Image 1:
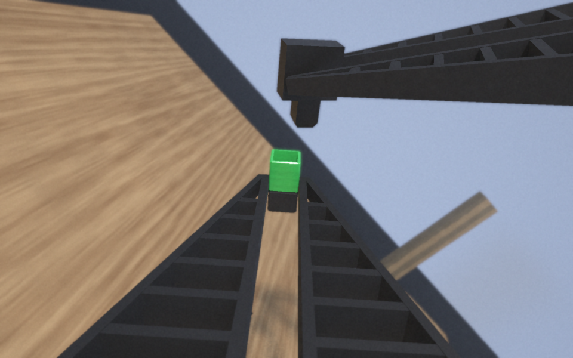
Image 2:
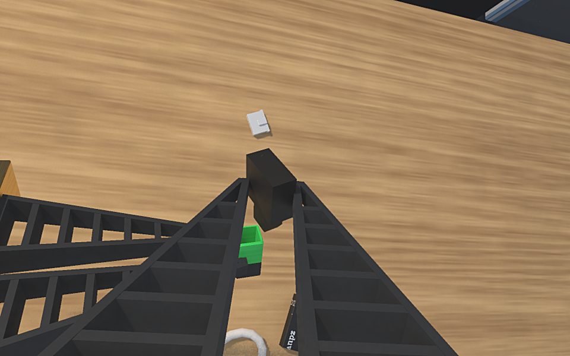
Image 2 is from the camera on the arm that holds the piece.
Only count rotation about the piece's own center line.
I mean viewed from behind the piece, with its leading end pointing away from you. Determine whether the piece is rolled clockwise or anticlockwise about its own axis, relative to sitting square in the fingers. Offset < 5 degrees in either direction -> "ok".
anticlockwise

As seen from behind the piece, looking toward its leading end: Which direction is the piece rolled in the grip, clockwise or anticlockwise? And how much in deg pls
31.1 degrees anticlockwise
